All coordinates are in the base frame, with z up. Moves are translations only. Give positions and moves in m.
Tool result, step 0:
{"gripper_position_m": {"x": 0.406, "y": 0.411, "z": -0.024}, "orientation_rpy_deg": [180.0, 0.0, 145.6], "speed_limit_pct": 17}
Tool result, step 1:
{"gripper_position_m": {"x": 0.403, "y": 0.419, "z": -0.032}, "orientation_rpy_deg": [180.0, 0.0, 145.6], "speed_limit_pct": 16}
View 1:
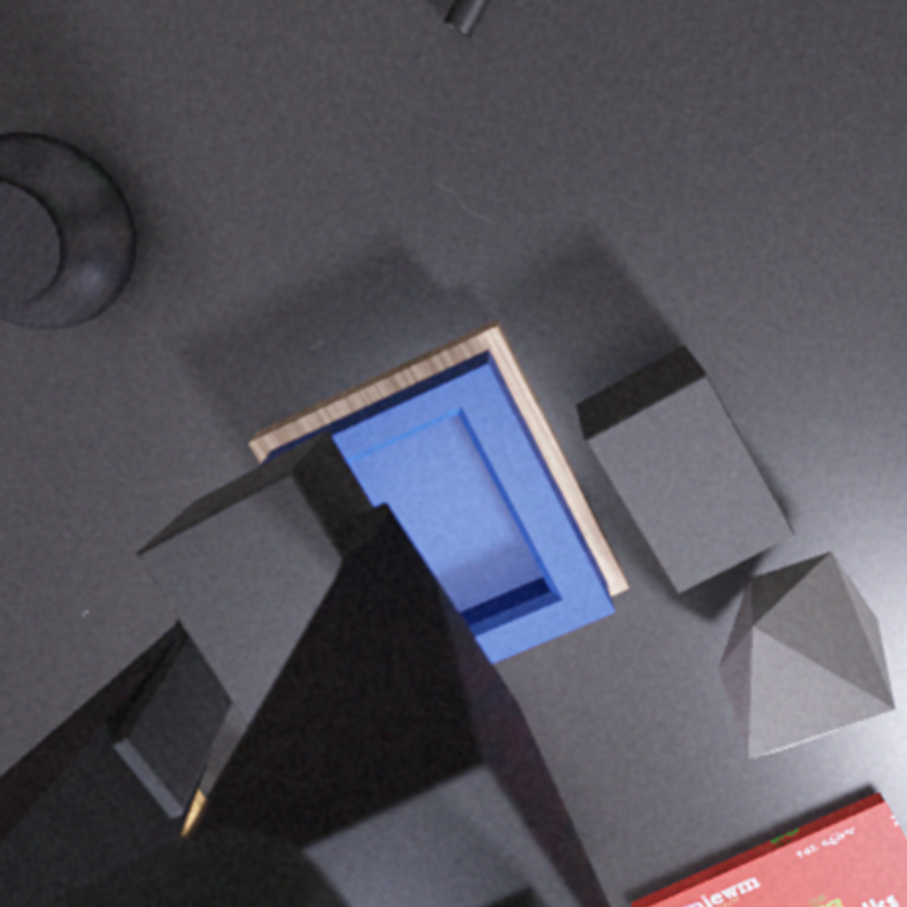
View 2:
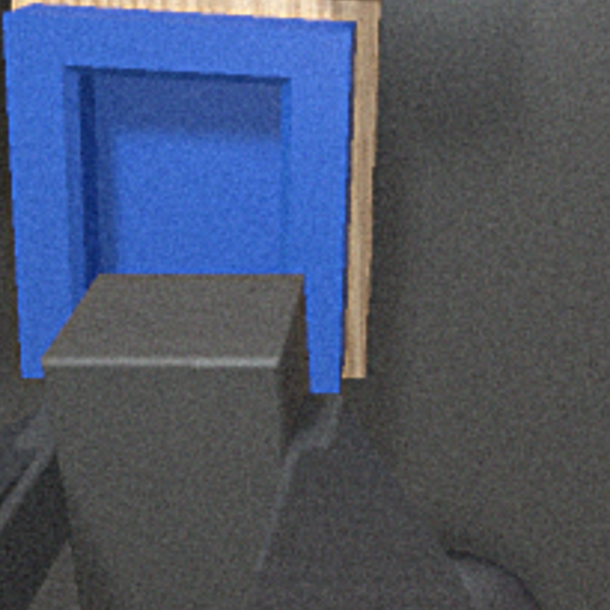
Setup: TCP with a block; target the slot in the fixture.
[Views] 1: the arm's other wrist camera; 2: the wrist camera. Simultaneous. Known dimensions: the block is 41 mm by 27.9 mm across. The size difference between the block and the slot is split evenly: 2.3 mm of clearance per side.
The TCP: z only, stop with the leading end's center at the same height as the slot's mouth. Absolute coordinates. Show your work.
Now at {"x": 0.403, "y": 0.419, "z": -0.032}
Move by {"x": 0.000, "y": 0.000, "z": -0.026}
x: 0.403 + 0.000 = 0.403
y: 0.419 + 0.000 = 0.419
z: -0.032 - 0.026 = -0.058
=> {"x": 0.403, "y": 0.419, "z": -0.058}
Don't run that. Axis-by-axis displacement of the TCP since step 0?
{"x": -0.003, "y": 0.008, "z": -0.008}
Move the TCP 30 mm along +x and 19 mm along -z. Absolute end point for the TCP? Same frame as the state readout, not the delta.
{"x": 0.433, "y": 0.419, "z": -0.051}
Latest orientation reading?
[180.0, 0.0, 145.6]
